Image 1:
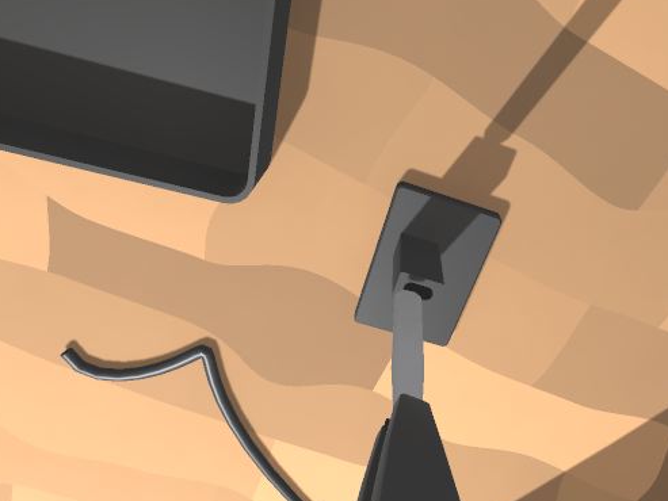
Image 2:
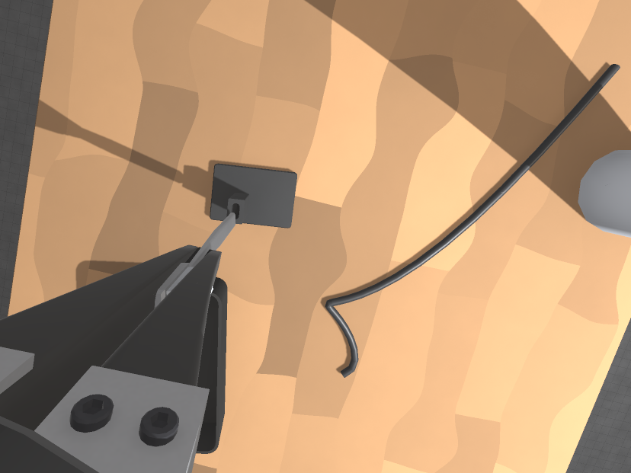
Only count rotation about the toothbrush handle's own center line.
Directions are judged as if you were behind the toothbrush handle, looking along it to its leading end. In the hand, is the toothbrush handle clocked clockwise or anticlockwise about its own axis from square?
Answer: anticlockwise
